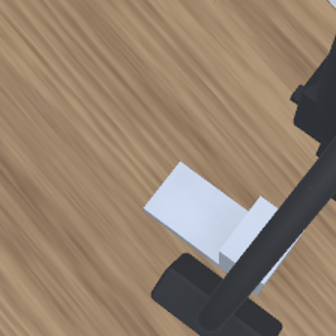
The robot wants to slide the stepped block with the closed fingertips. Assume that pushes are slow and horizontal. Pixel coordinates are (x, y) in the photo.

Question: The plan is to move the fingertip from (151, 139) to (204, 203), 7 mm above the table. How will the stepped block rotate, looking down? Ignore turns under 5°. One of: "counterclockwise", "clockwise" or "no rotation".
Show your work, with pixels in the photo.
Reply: In the photo, it goes mostly down.
The center of mass is at (240, 238). Projected to the push's height, it's at (239, 244).
The push's line passes through the center of mass.
Pushing down, through the center of mass, slides it with almost no turn.
Answer: no rotation
